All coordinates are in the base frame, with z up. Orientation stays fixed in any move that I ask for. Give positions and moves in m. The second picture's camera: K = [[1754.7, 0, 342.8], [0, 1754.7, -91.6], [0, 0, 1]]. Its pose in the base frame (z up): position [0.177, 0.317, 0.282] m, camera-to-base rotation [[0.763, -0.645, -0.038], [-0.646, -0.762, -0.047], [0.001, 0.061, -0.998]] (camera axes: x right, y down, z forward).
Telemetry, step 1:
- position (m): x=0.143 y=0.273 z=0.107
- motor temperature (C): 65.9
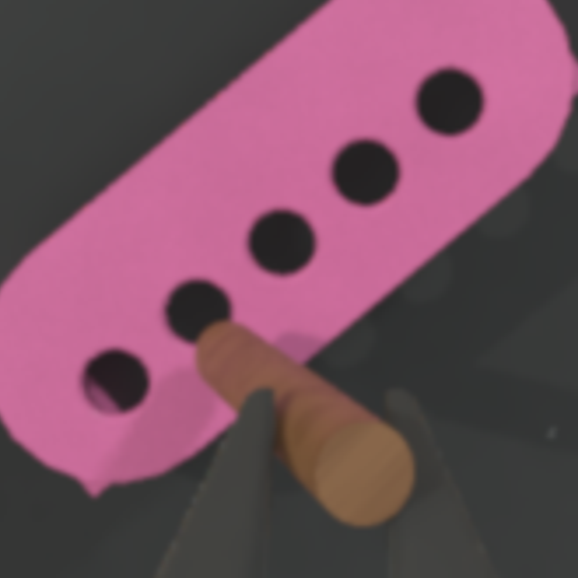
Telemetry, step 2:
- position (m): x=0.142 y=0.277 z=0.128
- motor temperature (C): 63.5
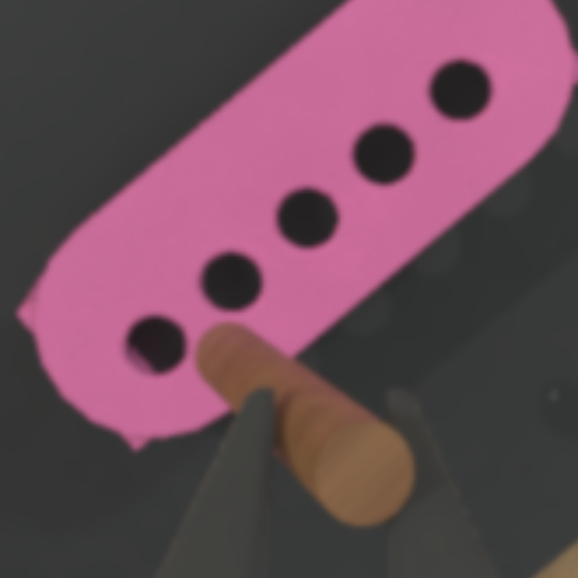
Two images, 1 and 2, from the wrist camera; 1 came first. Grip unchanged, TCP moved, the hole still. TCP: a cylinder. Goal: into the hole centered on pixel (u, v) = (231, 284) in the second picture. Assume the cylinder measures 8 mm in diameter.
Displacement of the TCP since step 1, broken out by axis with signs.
x=-0.001 y=0.004 z=0.021
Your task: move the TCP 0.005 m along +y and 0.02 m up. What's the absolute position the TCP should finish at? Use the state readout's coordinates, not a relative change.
x=0.142 y=0.282 z=0.148
